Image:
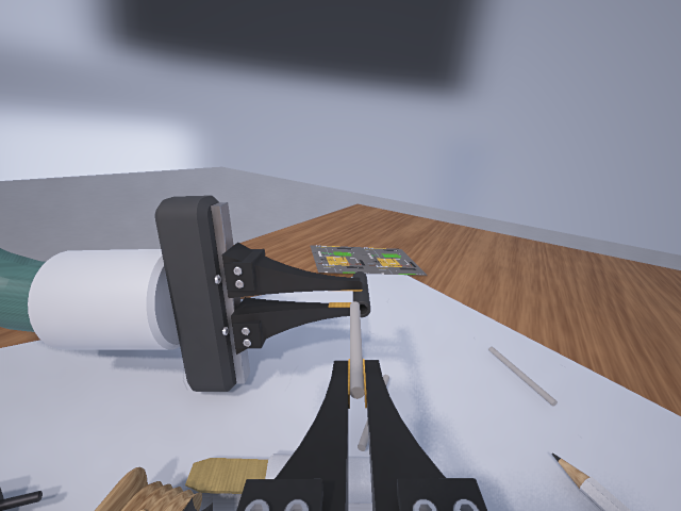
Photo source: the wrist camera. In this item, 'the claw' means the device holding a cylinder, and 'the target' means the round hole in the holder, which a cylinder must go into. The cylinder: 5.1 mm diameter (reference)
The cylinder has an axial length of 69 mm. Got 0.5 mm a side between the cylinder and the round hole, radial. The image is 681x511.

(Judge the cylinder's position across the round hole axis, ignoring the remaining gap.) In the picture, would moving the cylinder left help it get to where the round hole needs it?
No
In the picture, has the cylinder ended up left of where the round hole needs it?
Yes
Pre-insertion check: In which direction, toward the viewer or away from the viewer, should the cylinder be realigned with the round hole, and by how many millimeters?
Away from the viewer, 7.4 mm
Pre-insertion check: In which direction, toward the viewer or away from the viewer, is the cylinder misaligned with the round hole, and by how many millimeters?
Toward the viewer, 7.4 mm
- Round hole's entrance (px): [362, 309]
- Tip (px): [354, 306]
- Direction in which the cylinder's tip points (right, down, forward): [0.03, -0.30, 0.95]
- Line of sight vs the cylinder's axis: 25.6°
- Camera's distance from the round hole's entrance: 20.4 cm
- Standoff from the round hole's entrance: 10.1 mm
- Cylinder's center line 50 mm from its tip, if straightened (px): [356, 360]
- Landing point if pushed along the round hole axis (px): [354, 298]
